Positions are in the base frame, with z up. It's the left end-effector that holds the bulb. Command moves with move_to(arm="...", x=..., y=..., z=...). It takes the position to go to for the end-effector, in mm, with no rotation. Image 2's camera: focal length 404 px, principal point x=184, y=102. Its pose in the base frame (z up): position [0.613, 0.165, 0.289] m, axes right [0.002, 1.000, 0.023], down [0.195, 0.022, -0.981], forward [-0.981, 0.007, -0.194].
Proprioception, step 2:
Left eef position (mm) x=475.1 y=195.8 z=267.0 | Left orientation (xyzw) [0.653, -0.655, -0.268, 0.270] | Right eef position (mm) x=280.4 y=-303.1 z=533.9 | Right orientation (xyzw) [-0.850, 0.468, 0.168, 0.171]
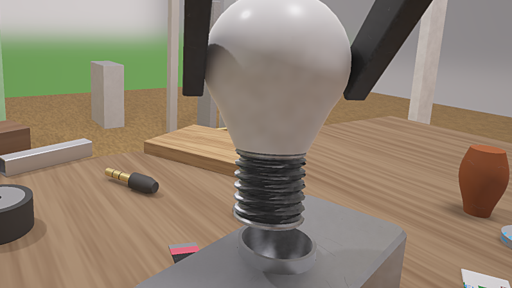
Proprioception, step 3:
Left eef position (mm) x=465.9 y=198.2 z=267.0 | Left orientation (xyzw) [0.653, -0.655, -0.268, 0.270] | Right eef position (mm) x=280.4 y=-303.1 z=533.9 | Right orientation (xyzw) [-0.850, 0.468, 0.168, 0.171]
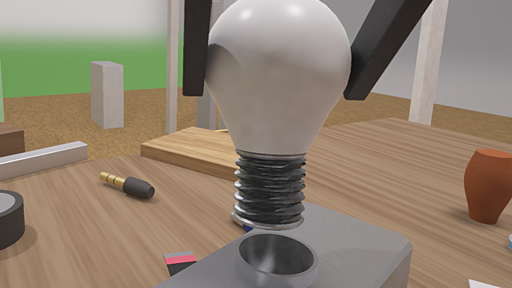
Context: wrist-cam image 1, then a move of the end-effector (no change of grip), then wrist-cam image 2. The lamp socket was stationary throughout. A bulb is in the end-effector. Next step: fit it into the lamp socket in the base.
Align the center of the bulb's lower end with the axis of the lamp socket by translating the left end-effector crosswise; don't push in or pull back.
move_to(arm="left", x=466.7, y=201.9, z=267.0)
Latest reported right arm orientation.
[-0.850, 0.468, 0.168, 0.171]
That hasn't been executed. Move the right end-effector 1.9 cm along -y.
move_to(arm="right", x=280.4, y=-322.1, z=533.9)
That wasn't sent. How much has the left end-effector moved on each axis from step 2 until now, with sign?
x=-9.2 y=2.4 z=0.0
